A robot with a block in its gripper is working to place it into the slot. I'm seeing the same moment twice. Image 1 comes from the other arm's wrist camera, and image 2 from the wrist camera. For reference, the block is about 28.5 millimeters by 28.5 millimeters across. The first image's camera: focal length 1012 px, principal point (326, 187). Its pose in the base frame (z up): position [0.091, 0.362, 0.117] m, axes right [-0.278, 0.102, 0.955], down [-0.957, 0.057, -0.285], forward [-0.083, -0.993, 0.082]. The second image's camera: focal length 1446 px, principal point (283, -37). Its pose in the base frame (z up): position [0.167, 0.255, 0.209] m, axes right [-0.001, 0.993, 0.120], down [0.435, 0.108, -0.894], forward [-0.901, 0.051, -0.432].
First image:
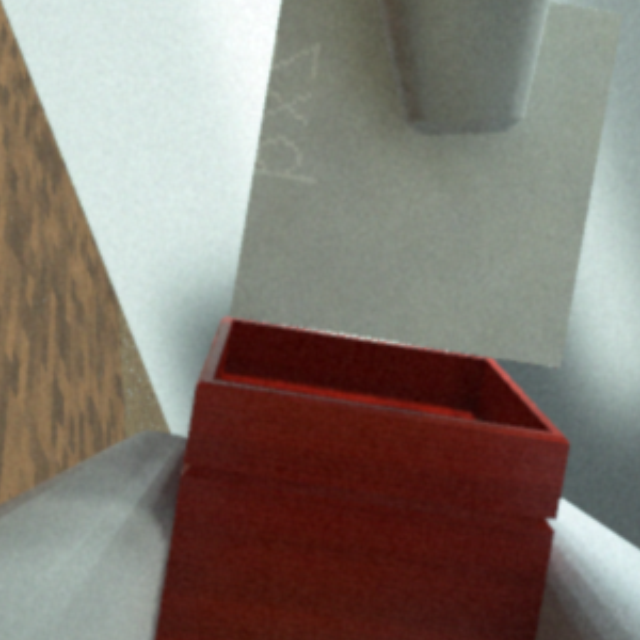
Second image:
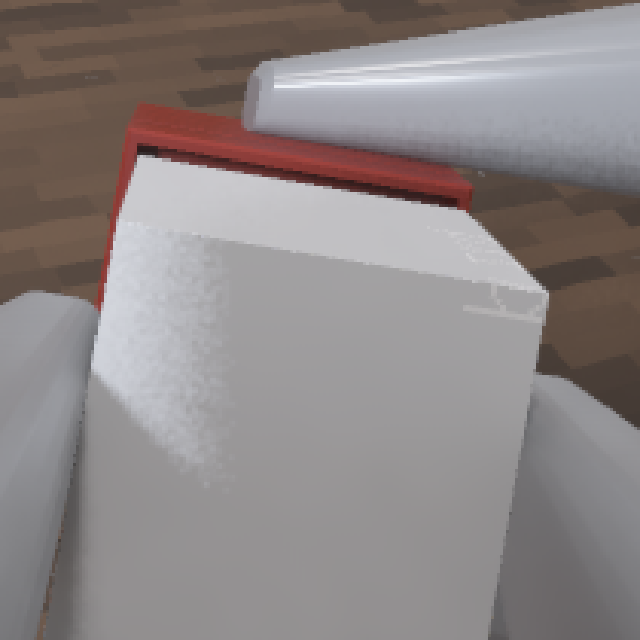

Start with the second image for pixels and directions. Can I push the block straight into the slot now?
Yes. It's lined up and straight, so push it straight in.
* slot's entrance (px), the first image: (370, 367)
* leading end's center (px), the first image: (381, 313)
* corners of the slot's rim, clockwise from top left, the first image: (232, 318), (486, 359), (553, 432), (212, 380)
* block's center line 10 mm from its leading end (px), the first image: (397, 213)
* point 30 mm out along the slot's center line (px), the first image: (420, 67)
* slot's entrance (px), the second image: (270, 332)
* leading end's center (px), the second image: (273, 346)
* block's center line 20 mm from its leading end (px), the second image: (287, 422)
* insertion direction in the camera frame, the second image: [-0.05, 0.00, 1.00]
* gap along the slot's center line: 6 mm
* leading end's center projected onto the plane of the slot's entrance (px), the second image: (271, 330)
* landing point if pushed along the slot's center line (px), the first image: (371, 368)
